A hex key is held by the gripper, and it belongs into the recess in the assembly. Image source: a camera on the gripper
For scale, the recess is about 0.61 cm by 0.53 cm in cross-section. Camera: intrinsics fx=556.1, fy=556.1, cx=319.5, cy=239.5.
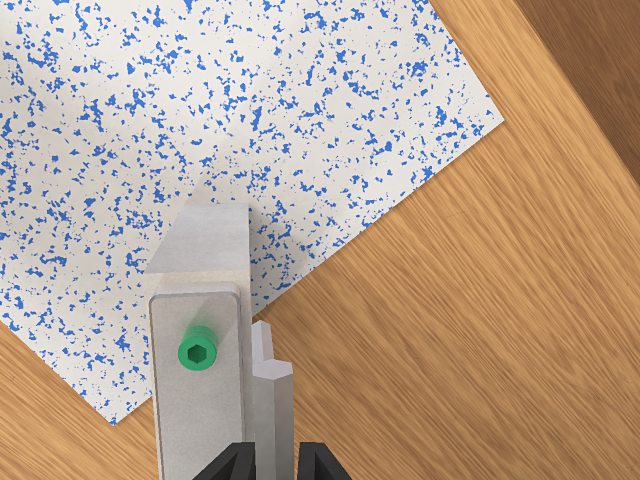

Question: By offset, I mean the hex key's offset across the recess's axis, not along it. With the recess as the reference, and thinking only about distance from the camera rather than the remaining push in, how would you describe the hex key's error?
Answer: Closer to the camera than the target
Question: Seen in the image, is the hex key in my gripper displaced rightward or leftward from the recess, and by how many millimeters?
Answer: Rightward, 17.0 mm
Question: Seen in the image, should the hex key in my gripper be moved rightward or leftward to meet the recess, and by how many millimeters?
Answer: Leftward, 17.0 mm
